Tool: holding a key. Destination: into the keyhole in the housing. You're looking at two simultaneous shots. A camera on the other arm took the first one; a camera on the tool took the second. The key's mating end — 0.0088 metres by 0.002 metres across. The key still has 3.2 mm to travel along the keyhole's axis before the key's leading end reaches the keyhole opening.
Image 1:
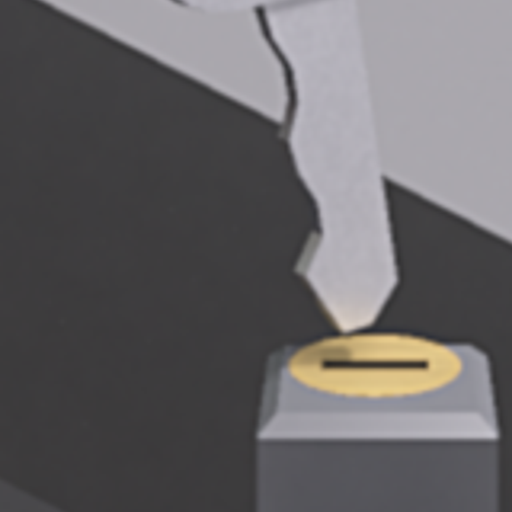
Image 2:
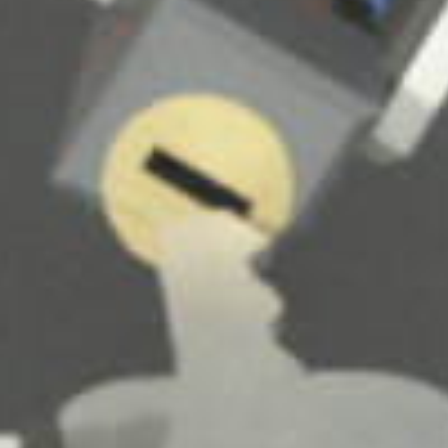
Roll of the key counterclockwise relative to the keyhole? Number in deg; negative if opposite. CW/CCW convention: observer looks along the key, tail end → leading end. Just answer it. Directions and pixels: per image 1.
+30.2

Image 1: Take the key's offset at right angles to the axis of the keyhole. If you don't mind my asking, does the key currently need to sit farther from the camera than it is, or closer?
closer
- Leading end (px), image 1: [352, 325]
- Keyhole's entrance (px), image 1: [374, 365]
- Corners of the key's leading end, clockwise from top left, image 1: [333, 327], [359, 318], [371, 323], [344, 332]
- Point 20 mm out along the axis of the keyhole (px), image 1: [374, 139]
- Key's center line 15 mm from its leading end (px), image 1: [326, 158]
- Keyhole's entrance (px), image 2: [197, 185]
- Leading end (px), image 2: [210, 223]
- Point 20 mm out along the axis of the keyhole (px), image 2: [187, 275]
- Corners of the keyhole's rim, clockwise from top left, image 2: [155, 143], [256, 202], [240, 228], [138, 169]
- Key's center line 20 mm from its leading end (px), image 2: [236, 334]
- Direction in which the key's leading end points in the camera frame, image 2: [-0.11, -0.28, 0.95]
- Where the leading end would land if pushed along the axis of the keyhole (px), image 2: [211, 209]
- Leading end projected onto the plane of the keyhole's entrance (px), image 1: [352, 360]

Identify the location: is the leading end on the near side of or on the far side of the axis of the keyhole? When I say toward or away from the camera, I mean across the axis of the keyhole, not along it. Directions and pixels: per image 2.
Far side

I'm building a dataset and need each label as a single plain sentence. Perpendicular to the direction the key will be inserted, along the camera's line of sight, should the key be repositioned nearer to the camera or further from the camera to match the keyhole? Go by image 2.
It should be repositioned nearer to the camera.
